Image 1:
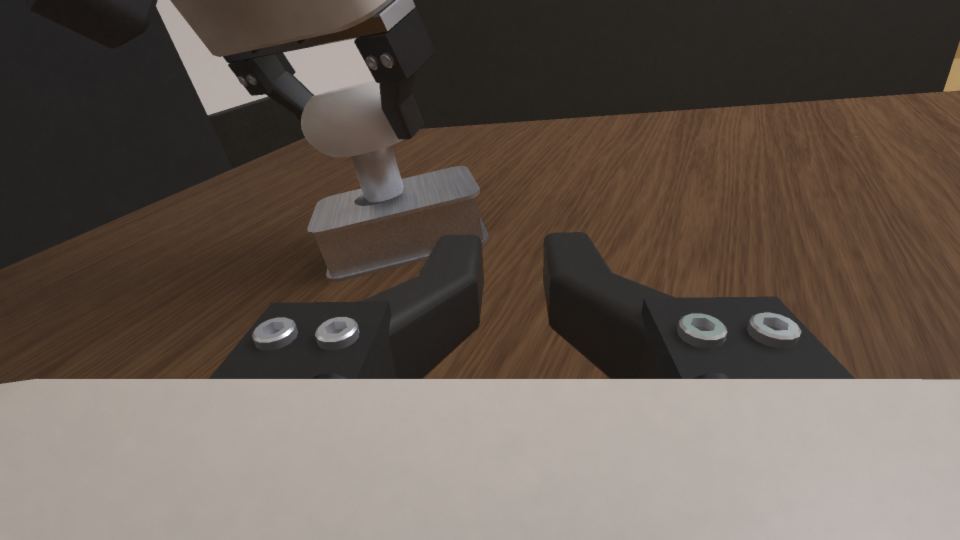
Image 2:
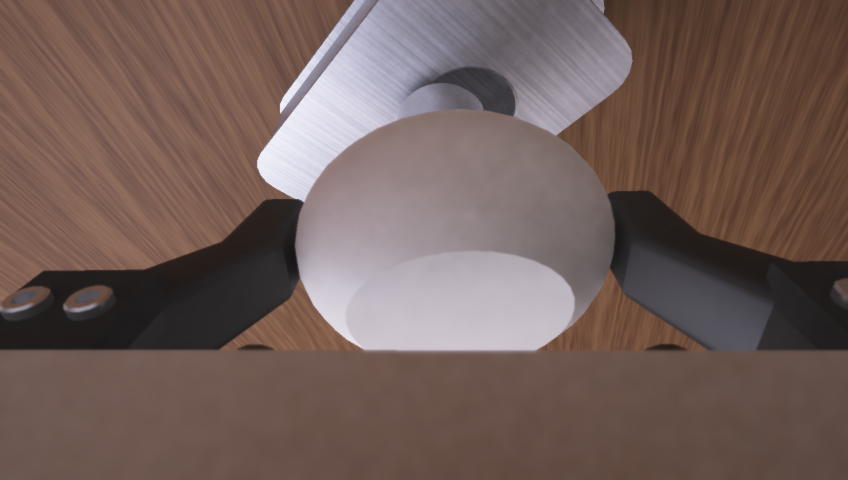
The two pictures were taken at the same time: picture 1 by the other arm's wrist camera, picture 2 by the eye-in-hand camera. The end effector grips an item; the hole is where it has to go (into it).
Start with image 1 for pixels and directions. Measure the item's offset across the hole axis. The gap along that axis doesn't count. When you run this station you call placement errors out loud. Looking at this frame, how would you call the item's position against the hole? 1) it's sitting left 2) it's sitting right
2
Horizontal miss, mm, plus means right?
4.8 mm
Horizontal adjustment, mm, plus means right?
-4.8 mm
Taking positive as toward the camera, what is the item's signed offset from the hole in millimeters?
+4.9 mm
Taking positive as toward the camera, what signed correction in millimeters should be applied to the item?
-4.9 mm
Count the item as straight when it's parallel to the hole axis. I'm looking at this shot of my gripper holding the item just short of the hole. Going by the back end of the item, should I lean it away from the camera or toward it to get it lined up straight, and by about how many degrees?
Toward the camera, 4°
